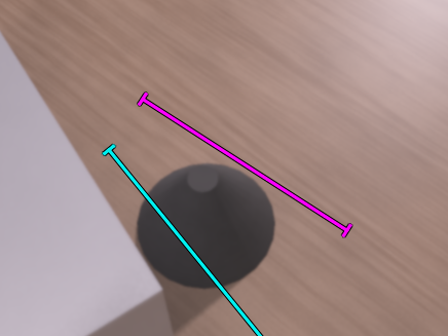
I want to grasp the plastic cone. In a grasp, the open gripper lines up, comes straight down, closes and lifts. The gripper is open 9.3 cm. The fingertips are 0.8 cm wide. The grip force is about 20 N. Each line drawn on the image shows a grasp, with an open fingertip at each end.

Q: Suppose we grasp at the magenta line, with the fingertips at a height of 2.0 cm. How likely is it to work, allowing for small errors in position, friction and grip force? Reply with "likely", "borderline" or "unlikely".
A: unlikely
